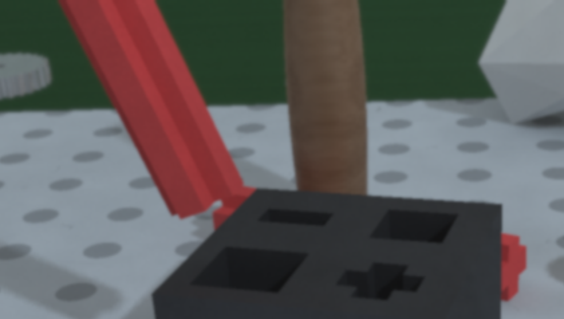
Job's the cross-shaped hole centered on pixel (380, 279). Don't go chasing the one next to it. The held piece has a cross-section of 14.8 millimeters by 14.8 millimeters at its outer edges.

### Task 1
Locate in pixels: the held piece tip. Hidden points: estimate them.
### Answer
(207,200)
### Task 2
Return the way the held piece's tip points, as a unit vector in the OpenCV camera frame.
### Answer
[0.40, 0.84, 0.36]
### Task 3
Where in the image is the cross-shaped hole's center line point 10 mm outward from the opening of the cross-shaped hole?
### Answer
(377,231)
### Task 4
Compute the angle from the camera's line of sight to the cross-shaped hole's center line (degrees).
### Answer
64 deg
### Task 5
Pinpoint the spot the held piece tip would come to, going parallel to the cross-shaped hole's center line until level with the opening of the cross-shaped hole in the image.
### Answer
(214,253)
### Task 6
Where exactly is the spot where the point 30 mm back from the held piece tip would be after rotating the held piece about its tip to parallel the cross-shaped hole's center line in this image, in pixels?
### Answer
(190,50)
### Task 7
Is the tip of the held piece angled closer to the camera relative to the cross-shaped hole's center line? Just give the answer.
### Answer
Yes
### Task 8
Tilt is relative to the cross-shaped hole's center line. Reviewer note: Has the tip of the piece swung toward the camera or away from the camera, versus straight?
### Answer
The tip has swung 6° toward the camera.
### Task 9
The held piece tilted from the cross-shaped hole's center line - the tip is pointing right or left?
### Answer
Right
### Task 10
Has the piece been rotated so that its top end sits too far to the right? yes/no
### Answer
no
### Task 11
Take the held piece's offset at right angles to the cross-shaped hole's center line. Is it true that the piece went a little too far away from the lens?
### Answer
Yes
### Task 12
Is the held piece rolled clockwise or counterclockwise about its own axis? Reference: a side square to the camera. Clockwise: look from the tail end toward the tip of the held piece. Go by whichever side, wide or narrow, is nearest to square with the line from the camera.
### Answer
Clockwise
